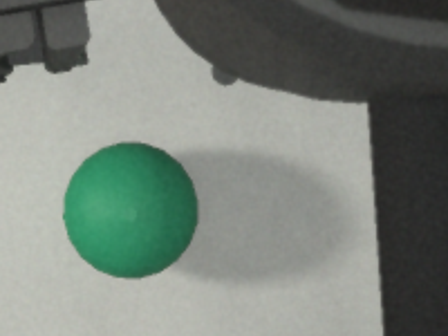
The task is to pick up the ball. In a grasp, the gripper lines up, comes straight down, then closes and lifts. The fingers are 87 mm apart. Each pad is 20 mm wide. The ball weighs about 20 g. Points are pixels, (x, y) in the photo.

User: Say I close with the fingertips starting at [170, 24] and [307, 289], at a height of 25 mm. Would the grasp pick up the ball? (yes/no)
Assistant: no
